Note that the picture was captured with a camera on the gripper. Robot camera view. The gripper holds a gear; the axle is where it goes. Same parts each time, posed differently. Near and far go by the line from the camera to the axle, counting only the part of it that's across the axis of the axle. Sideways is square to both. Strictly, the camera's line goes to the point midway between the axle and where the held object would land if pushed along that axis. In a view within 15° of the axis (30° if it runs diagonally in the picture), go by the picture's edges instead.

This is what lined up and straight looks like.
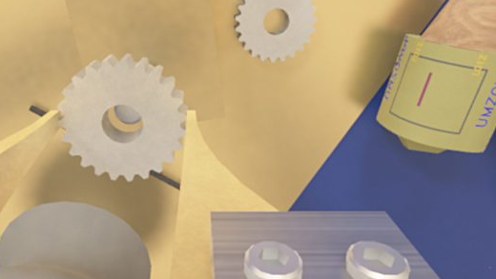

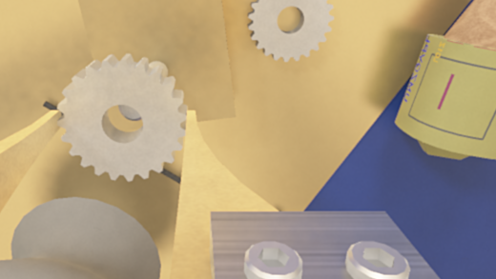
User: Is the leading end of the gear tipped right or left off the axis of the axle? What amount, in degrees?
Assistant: left, 4°

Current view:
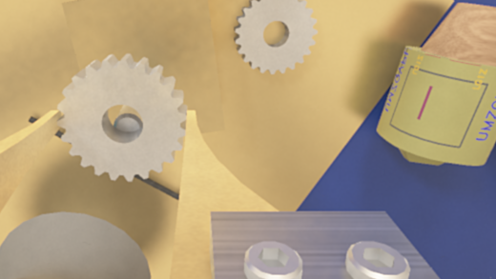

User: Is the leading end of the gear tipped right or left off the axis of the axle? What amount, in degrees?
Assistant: 0°

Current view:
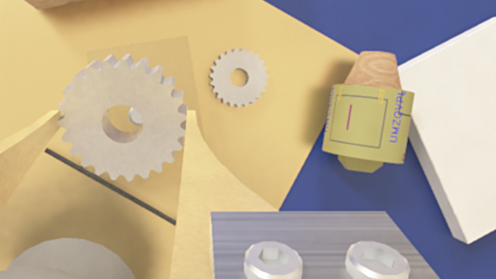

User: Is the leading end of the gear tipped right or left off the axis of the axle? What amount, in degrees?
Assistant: right, 4°

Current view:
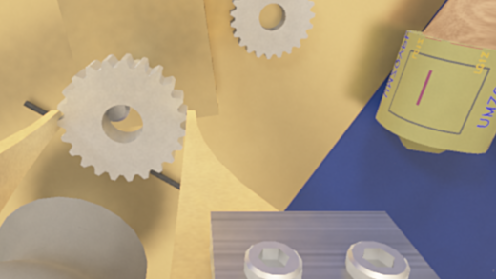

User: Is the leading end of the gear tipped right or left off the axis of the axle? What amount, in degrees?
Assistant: left, 1°

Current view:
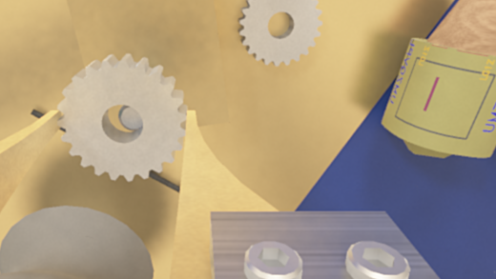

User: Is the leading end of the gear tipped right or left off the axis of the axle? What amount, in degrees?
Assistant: 0°

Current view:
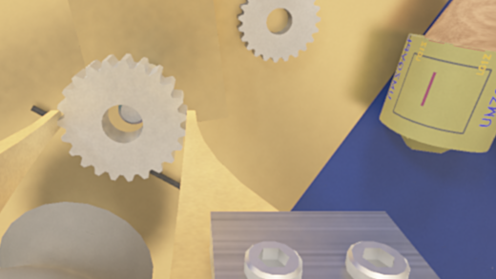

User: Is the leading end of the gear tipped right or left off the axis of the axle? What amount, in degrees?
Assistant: 0°

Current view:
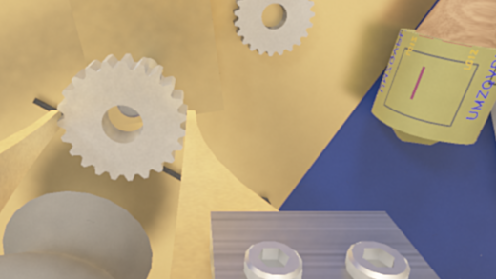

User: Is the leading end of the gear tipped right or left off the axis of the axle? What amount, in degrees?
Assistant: 0°
